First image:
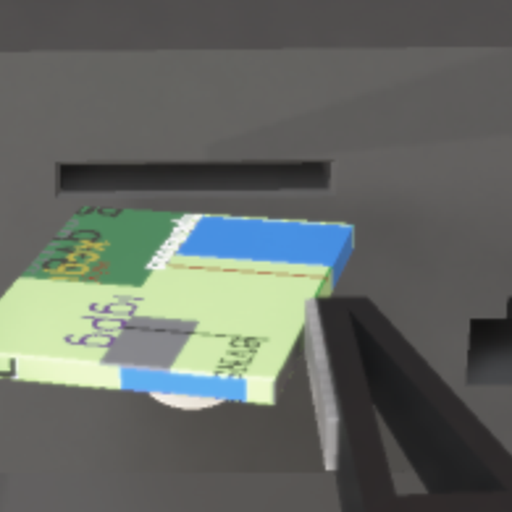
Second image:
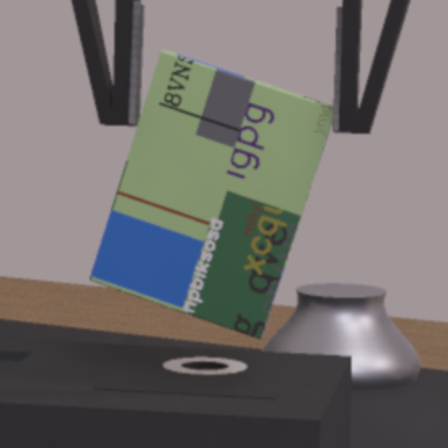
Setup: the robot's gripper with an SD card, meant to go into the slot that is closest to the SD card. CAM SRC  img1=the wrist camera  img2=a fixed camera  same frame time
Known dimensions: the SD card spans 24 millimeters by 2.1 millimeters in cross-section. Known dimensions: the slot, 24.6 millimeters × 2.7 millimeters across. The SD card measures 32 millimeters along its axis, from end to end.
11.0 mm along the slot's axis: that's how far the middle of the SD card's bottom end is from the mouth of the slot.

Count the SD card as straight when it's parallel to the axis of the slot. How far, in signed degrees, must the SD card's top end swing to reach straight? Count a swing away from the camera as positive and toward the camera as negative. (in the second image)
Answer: +4°
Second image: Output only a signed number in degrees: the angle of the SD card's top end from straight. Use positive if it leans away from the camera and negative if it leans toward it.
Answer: -4
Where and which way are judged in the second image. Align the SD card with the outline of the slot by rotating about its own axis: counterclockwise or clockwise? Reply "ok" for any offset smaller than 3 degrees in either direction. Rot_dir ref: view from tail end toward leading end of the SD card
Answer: ok
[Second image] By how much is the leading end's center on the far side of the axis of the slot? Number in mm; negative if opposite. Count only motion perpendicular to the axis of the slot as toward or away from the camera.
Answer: 0.3
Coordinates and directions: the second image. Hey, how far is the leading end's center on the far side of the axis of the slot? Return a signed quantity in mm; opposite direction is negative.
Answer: 0.3
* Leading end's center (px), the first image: [215, 225]
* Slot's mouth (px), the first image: [195, 179]
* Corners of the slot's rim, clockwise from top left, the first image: [60, 166], [331, 164], [330, 191], [61, 193]
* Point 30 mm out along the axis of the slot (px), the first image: [215, 316]
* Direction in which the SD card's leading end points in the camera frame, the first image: [0.32, -0.37, 0.87]
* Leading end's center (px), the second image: [175, 308]
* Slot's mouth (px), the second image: [182, 391]
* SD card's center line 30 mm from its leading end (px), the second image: [244, 93]
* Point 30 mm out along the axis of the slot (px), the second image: [186, 165]
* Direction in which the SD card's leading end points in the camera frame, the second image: [-0.30, 0.94, 0.13]
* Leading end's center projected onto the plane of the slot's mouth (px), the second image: [173, 390]
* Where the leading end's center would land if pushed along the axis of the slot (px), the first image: [208, 180]
